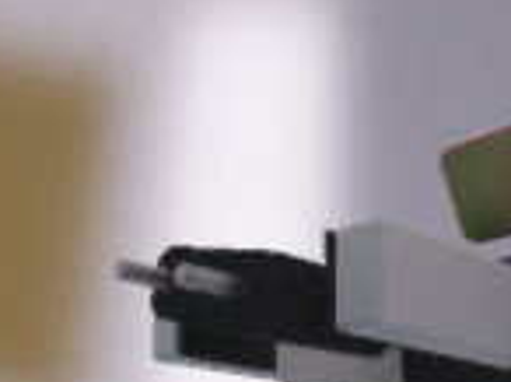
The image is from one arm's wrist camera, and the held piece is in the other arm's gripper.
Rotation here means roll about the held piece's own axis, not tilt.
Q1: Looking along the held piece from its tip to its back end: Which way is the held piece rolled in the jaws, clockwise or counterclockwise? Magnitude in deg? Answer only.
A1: 14.8° clockwise

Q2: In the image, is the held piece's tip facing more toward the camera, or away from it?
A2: toward

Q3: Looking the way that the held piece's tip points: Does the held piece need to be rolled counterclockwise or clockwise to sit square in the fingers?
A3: clockwise
